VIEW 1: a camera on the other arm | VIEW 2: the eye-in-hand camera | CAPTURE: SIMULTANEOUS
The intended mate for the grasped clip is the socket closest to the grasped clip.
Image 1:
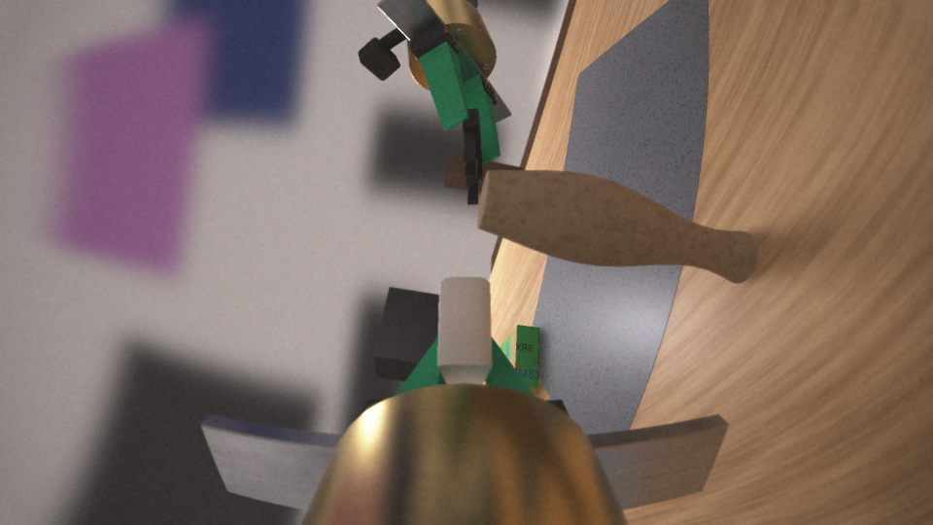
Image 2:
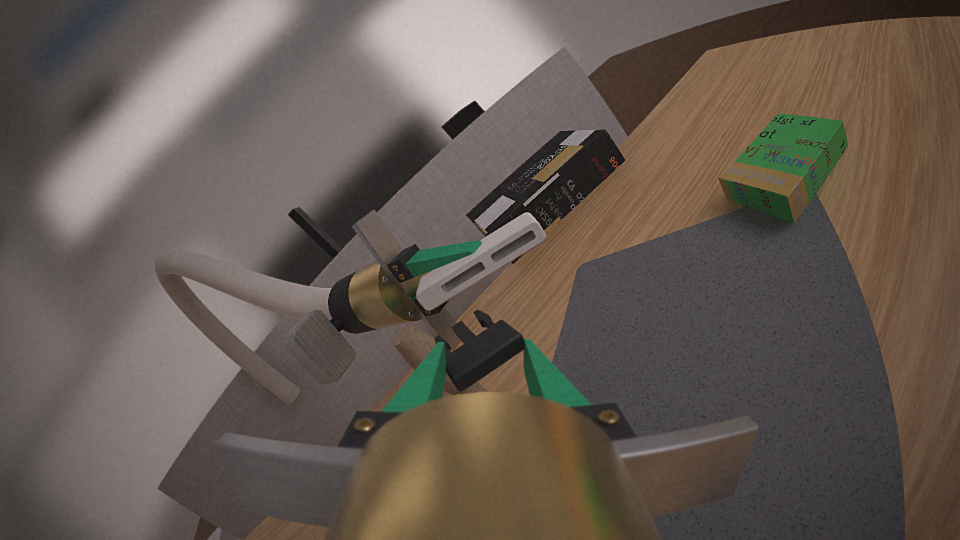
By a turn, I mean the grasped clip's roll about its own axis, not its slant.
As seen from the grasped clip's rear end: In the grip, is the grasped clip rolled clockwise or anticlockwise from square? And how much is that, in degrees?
anticlockwise, 27 degrees
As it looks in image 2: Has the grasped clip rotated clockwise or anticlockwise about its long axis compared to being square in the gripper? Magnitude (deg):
anticlockwise, 27 degrees
